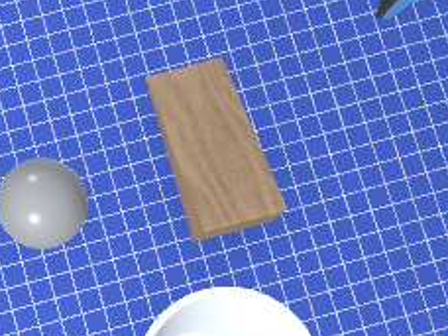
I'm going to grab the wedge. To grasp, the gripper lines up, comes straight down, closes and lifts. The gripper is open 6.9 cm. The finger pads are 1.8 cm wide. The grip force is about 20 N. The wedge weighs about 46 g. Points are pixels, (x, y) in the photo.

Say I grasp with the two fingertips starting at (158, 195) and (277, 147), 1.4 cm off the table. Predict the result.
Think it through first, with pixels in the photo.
Way in: clear.
The fingers overlap it by 1.3 cm from their tips.
Width at the pads: 4.5 cm
Once gripped, the pads press on it about 5° from head-on.
Weight: about 46 g
Center of mass: (218, 167), 0.3 cm horizontally from the middle of where it's gripped
The pads can hold that.
Answer: It's held firmly, and lifts cleanly.
